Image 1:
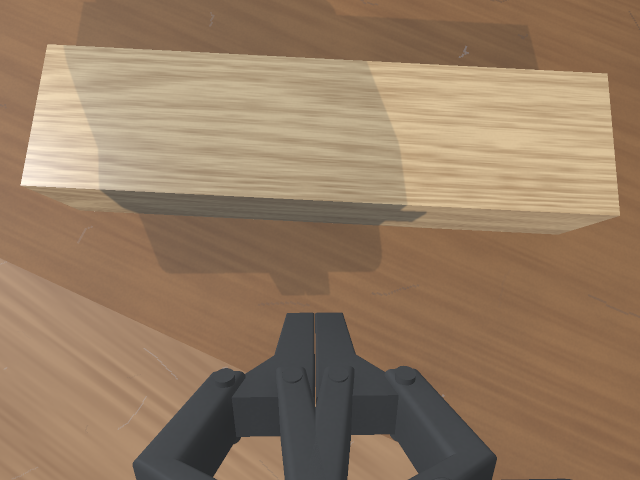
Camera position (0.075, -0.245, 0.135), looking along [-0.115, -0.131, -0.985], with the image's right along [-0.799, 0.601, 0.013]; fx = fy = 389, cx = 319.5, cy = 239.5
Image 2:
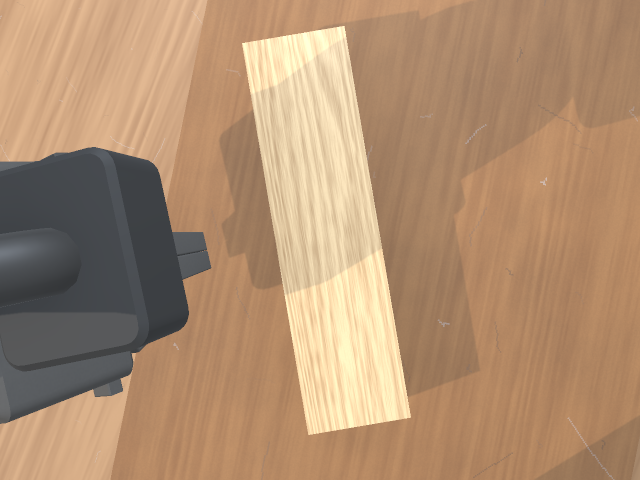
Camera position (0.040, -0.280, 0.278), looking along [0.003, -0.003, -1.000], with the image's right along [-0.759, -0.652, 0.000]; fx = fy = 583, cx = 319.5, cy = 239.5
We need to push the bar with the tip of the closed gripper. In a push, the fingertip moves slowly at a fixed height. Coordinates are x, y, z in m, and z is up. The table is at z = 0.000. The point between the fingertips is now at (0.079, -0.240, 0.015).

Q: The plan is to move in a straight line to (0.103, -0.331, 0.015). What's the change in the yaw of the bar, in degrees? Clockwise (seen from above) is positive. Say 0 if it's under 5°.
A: 12

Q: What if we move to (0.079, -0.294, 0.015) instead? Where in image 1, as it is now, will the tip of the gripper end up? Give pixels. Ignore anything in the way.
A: (214, 191)

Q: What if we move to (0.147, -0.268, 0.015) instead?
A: (71, 395)
